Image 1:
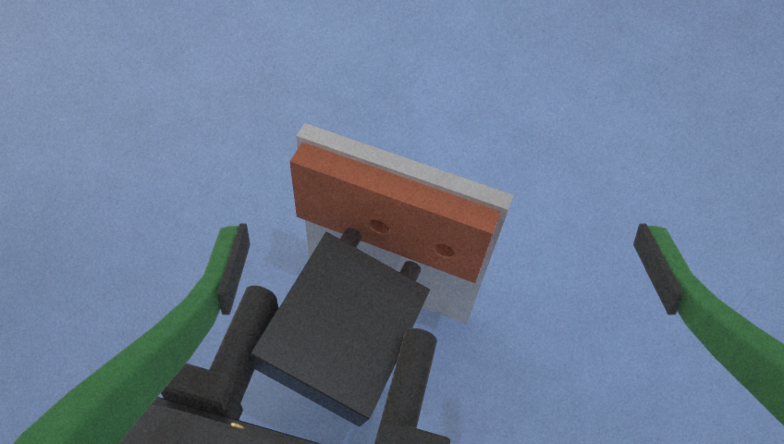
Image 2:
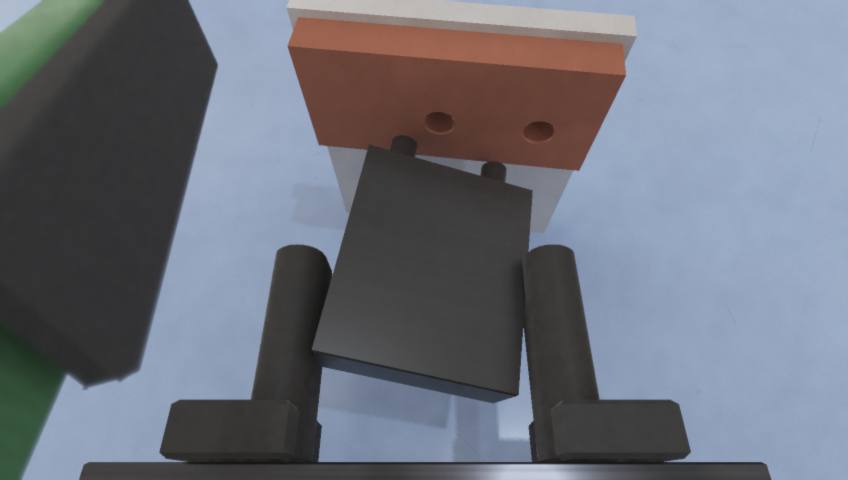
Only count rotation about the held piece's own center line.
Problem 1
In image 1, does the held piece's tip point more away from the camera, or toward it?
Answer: away
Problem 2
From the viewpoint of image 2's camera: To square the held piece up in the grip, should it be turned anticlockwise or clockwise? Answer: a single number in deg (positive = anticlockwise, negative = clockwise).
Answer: 13
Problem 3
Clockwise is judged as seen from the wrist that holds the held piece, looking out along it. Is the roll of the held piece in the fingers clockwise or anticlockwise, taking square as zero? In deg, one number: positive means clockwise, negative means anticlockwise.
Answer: 13
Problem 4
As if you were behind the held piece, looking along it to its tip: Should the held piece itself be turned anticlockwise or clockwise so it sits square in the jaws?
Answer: anticlockwise
